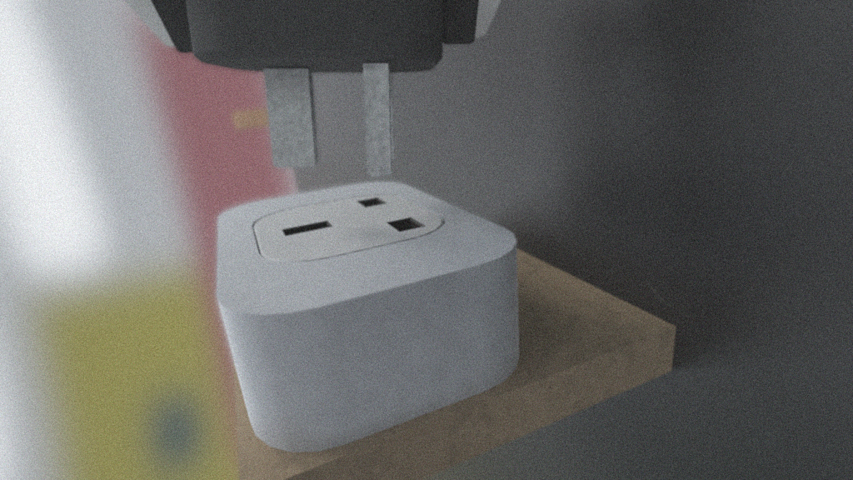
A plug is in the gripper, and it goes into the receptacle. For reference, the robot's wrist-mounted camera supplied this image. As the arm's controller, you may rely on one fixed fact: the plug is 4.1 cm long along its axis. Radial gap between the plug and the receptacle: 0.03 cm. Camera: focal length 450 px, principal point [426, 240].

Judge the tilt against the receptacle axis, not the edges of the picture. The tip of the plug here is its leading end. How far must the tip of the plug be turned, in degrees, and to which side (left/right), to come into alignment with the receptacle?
5 degrees, right
